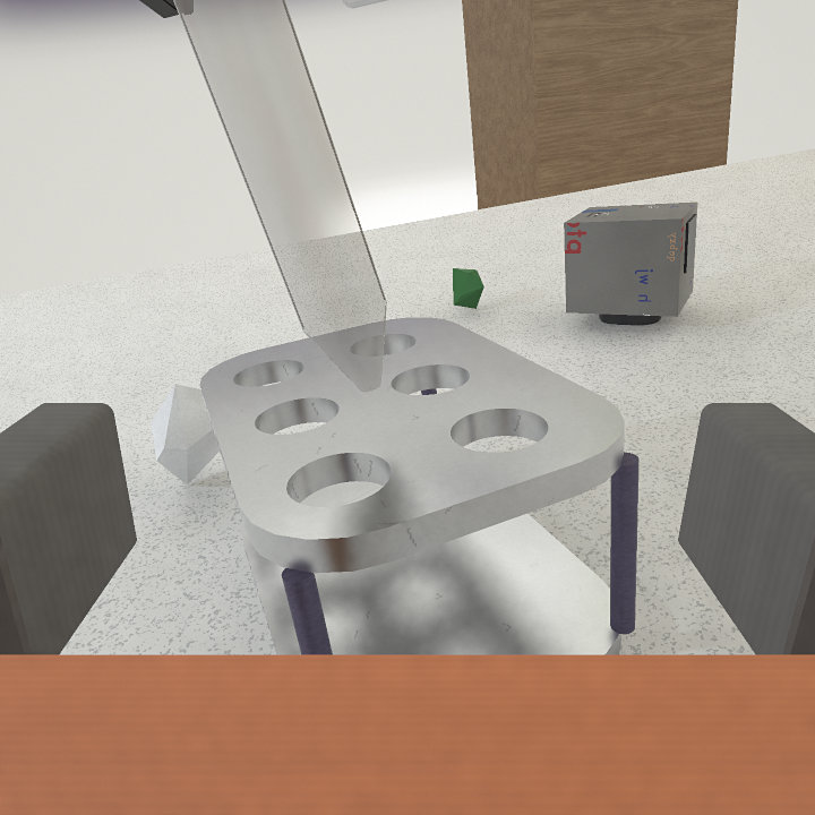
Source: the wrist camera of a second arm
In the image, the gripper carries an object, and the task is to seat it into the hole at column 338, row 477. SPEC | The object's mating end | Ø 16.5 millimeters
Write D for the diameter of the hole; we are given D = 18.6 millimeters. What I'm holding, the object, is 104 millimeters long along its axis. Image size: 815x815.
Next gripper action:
Swing the object's rear end 10° right and 4° closer to the camera, pivoting on its lower end. Shift the object 8.7 mm left and 16.5 mm closer to the camera. Then push it straight in.
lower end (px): (371, 387)
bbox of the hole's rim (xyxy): [286, 452, 391, 507]
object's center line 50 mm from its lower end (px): (273, 119)
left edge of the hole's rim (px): (286, 487)
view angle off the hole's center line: 61°
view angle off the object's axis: 72°
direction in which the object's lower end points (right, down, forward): [0.31, 0.89, 0.35]
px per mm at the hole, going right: 5.7
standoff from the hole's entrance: 9.3 mm
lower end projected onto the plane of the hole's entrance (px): (377, 430)
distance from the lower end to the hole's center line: 18.6 mm
